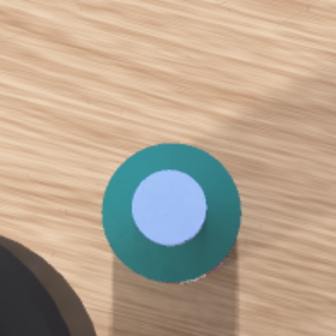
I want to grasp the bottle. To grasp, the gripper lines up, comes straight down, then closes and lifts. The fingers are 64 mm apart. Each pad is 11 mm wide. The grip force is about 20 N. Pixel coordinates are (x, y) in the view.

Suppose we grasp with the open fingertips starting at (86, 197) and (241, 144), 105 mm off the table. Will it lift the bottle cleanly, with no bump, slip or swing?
No
